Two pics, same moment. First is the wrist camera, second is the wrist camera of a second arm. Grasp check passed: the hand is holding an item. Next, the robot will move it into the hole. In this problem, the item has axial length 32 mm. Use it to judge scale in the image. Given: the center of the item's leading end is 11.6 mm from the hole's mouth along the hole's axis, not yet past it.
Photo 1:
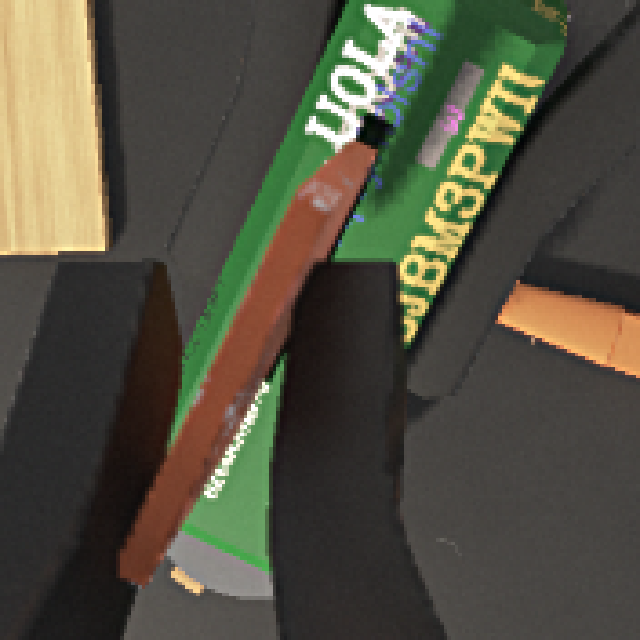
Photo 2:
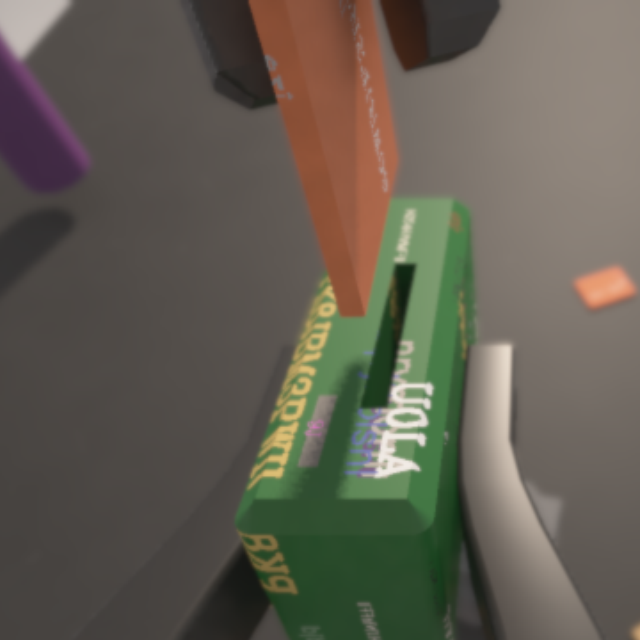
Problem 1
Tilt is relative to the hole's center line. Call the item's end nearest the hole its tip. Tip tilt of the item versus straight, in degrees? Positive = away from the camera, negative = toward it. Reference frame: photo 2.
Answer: +6°
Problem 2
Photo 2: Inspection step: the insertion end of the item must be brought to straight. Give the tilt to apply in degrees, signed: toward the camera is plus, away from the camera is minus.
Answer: 6°
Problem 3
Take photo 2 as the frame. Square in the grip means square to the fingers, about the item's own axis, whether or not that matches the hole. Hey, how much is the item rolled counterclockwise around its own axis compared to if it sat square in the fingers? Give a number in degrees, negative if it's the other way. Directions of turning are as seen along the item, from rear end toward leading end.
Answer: -28
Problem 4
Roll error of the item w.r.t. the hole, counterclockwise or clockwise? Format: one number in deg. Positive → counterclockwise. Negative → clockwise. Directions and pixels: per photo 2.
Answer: 0
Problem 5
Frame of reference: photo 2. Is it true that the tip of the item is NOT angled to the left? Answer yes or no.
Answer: yes
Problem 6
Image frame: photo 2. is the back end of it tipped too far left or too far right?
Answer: left
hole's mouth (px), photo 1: [317, 251]
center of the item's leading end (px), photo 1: [294, 289]
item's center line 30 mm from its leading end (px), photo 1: [223, 388]
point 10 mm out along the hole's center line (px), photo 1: [294, 283]
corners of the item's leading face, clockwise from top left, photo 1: [352, 138], [378, 151], [238, 432], [213, 419]
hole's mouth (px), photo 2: [391, 327]
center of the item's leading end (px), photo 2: [373, 231]
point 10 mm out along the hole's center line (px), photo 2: [378, 244]
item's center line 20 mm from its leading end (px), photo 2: [324, 5]
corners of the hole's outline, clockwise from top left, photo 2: [394, 262], [417, 262], [387, 408], [359, 408]
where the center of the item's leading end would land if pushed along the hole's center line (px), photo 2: [389, 327]
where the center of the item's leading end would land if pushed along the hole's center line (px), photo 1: [320, 251]
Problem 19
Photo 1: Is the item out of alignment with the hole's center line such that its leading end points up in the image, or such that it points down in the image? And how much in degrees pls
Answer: down, 5°
